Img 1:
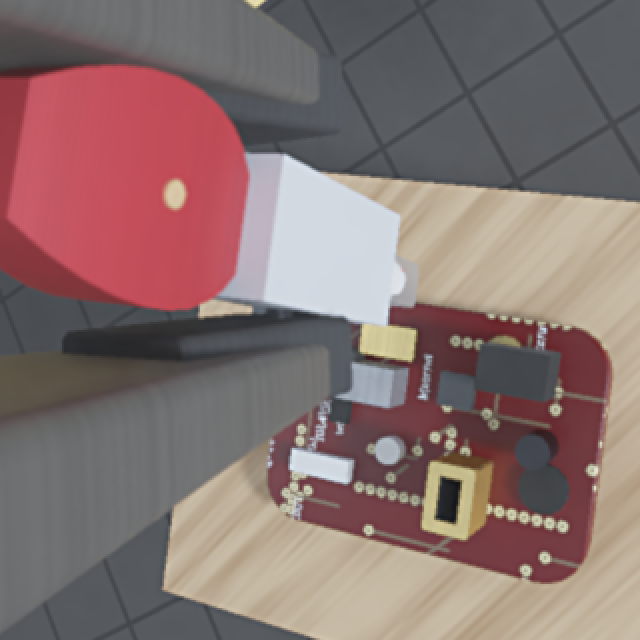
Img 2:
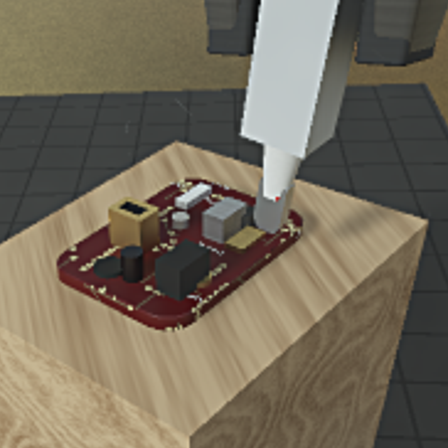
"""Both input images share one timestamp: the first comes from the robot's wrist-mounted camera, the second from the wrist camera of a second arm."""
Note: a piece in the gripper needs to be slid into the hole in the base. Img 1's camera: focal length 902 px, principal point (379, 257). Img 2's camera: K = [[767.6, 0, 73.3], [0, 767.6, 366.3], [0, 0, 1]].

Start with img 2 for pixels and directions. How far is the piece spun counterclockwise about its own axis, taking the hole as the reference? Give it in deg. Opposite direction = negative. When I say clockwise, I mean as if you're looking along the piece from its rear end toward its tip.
2.6

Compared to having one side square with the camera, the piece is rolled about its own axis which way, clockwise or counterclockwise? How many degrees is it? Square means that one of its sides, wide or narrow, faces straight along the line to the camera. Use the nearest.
Unclear from this view: somewhere between 35.0° clockwise and 3.0° counterclockwise. I'd look again from closer, or from another side.

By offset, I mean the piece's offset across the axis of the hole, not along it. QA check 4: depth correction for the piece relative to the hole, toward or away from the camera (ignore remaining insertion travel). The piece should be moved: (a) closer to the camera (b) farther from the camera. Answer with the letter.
b

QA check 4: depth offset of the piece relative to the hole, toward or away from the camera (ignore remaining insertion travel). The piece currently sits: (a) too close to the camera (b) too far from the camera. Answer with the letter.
a

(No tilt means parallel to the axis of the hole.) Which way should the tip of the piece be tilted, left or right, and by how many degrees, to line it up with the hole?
Right, 4.8 degrees

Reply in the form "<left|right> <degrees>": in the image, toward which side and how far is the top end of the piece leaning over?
right 4.8

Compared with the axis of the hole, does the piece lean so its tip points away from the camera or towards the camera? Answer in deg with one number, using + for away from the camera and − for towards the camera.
2.6

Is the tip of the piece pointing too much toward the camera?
No

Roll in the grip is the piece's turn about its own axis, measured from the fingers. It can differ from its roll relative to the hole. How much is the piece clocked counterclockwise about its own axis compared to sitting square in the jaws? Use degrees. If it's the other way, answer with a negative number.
-6.0
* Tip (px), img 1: (410, 286)
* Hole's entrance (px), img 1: (448, 500)
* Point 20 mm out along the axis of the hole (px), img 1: (400, 530)
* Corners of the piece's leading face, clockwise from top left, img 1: (406, 273), (418, 274), (415, 300), (403, 299)
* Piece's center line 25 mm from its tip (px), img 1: (343, 264)
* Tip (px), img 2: (268, 229)
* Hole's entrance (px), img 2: (133, 208)
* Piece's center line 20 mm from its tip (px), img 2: (284, 146)
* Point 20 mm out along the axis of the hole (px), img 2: (130, 128)
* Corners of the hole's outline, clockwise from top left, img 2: (117, 207), (127, 201), (149, 209), (139, 215)
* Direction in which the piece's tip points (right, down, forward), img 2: [0.01, 0.71, 0.70]
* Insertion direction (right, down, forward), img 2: [0.09, 0.75, 0.66]
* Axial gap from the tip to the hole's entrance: 0.3 mm
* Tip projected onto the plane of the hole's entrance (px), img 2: (267, 230)
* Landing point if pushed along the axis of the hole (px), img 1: (411, 286)
